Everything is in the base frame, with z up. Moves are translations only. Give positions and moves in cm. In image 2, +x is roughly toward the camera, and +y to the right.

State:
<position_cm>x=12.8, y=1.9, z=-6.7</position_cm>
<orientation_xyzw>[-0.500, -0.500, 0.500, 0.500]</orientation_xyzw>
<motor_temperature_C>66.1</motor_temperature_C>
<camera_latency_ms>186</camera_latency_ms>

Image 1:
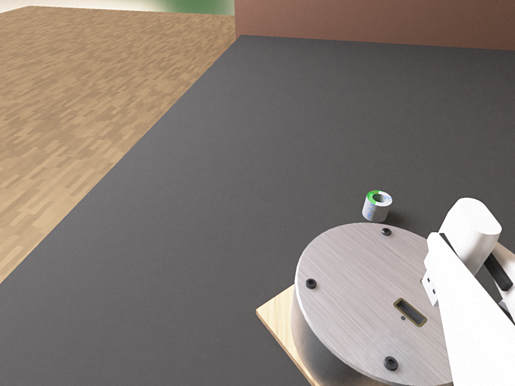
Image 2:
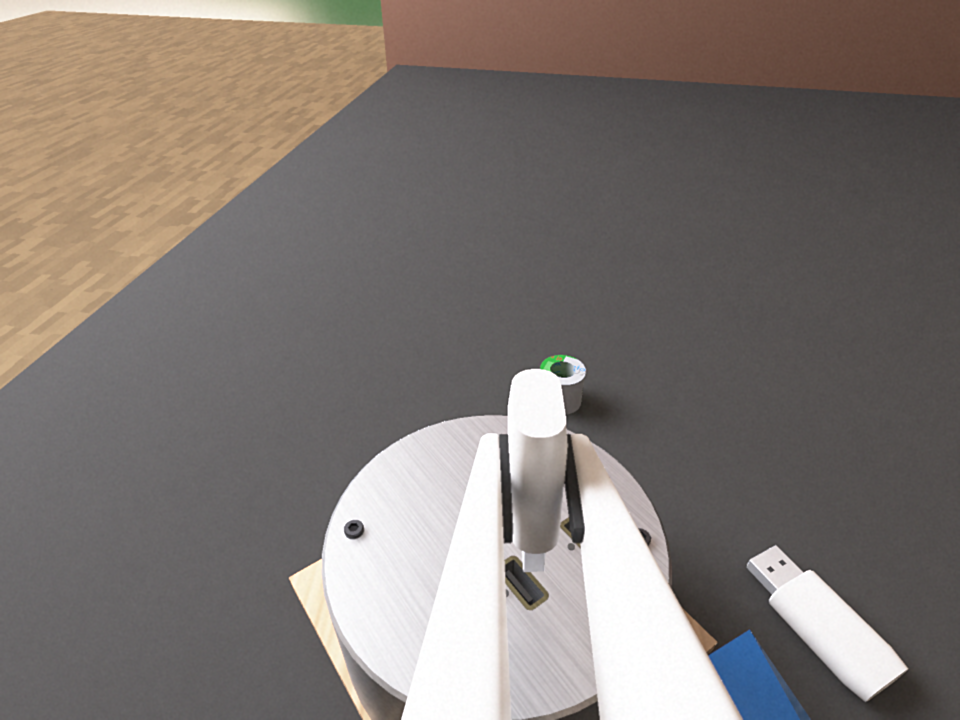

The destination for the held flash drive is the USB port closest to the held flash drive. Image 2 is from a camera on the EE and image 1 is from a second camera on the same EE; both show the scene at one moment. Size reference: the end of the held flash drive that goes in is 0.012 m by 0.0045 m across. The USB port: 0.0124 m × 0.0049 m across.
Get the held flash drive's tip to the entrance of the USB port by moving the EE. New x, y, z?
x=12.4, y=1.8, z=-8.9
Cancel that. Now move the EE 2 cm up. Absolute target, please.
x=12.8, y=1.9, z=-4.7
